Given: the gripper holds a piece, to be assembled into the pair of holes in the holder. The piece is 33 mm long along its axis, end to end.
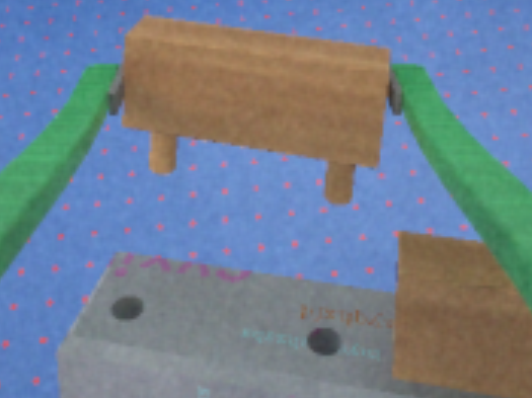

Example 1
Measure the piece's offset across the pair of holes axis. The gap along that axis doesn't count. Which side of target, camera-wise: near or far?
Far.

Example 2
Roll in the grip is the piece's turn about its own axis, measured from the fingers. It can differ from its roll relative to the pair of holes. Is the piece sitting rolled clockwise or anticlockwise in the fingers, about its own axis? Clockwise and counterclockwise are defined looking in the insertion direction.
Clockwise

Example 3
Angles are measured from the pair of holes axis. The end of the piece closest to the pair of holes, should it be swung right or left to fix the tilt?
It should be swung right.

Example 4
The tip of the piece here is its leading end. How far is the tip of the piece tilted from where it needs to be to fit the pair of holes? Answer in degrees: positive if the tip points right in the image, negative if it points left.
-4°

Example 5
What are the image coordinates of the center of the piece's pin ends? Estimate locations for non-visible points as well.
(248, 183)

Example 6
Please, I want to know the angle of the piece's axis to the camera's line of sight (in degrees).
56

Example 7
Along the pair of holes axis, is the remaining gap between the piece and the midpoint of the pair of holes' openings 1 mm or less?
No

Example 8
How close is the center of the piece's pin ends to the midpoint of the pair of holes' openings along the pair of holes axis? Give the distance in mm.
15.6 mm

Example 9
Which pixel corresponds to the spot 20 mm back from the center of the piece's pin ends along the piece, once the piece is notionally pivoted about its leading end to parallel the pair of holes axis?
(248, 99)

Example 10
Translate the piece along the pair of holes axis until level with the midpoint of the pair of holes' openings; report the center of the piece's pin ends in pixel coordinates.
(248, 245)
